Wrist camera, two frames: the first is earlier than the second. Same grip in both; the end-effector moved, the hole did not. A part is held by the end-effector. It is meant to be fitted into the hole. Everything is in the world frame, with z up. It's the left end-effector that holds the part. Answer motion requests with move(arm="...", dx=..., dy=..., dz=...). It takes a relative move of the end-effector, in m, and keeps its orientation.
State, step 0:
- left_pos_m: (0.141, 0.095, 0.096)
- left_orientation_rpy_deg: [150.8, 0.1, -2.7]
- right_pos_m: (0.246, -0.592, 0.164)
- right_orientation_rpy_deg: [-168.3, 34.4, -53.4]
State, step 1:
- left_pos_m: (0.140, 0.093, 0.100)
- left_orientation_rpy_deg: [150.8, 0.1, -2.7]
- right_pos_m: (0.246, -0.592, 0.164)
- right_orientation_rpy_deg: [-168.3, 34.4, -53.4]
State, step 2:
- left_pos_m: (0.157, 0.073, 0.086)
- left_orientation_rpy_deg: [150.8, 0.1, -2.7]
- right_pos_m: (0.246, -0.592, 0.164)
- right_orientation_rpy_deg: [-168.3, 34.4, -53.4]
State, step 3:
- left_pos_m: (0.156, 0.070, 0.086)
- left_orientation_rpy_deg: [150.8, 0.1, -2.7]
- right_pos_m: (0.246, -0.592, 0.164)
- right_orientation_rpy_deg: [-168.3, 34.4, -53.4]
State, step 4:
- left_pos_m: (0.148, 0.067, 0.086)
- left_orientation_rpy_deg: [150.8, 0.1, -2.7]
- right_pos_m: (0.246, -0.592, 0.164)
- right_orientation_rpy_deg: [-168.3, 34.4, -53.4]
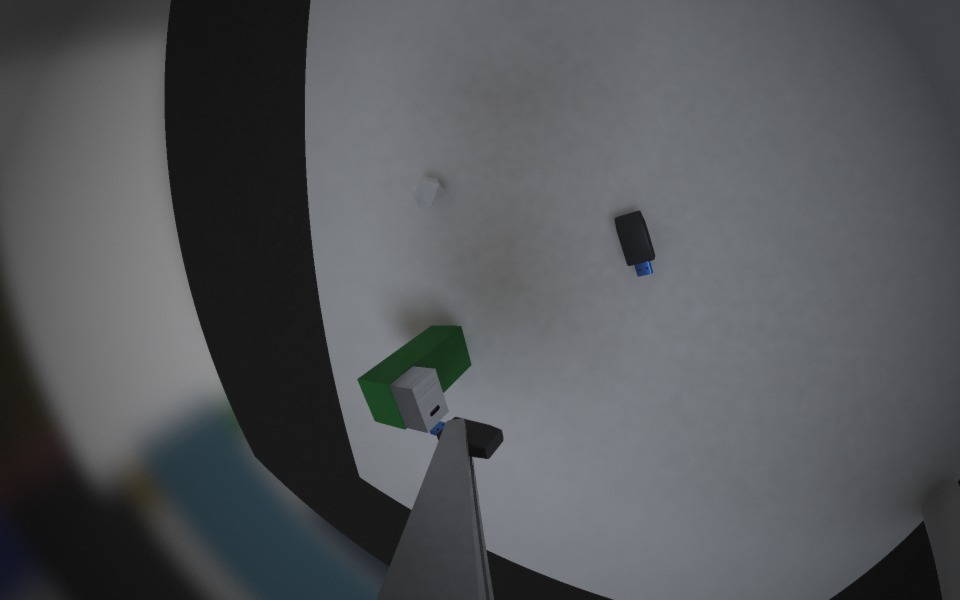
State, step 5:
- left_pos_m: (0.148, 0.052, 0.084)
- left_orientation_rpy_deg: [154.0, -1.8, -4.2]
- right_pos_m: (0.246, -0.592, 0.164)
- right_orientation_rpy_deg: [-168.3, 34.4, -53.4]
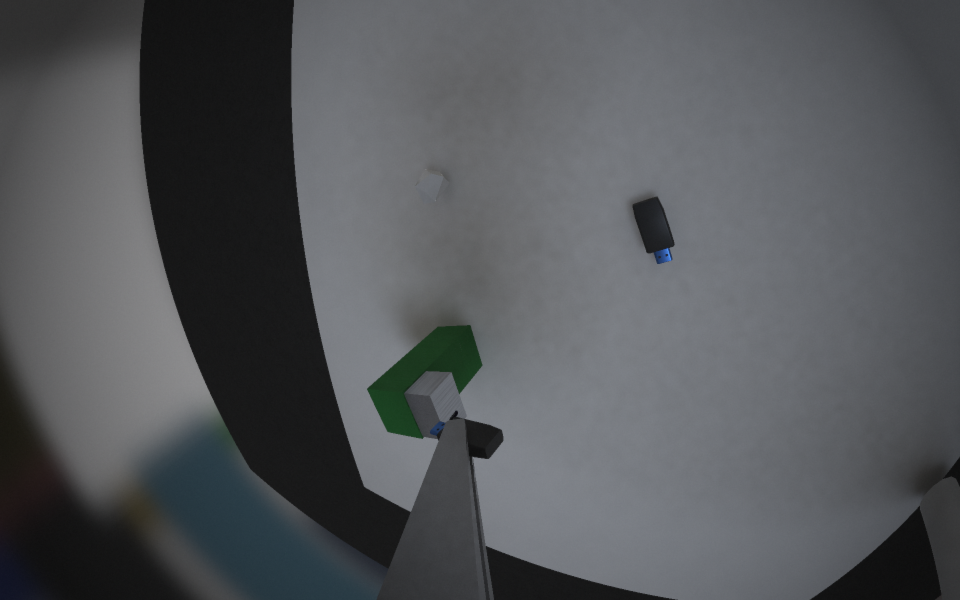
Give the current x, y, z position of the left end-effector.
(0.148, 0.052, 0.084)
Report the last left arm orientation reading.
[154.0, -1.8, -4.2]
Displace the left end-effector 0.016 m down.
move(arm="left", dx=0.000, dy=0.000, dz=-0.016)
